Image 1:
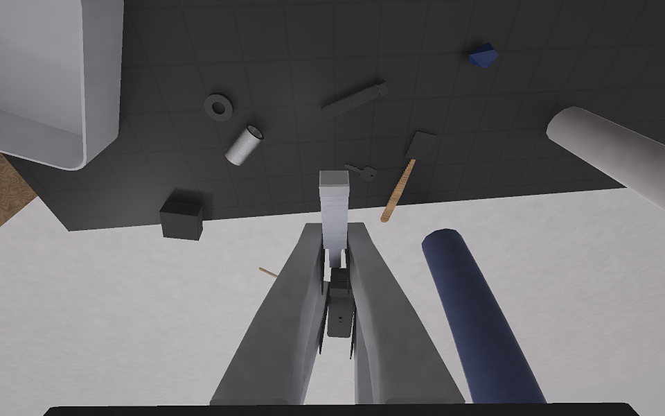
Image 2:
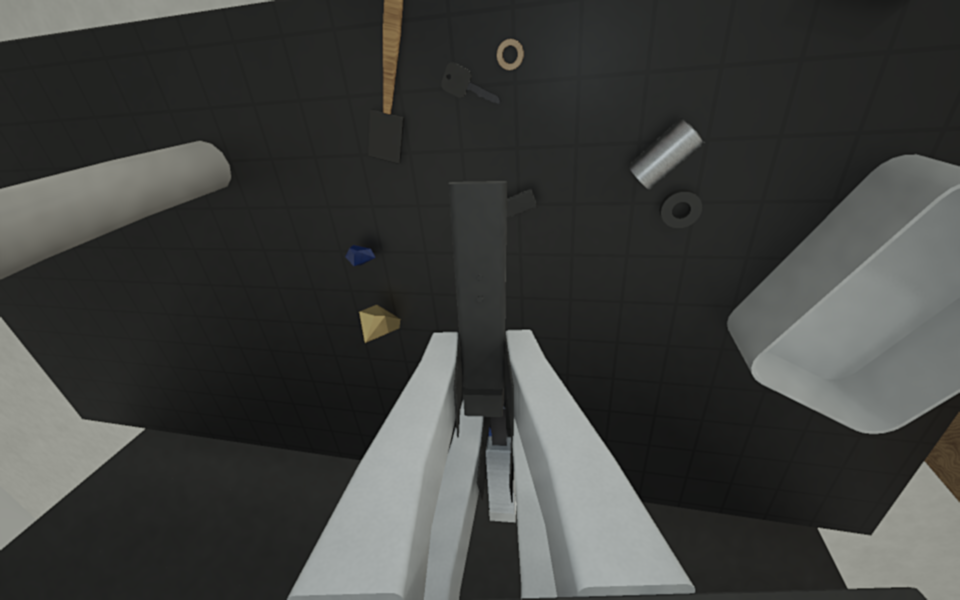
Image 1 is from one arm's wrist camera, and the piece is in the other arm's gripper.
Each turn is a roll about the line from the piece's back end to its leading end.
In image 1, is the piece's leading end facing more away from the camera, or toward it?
toward
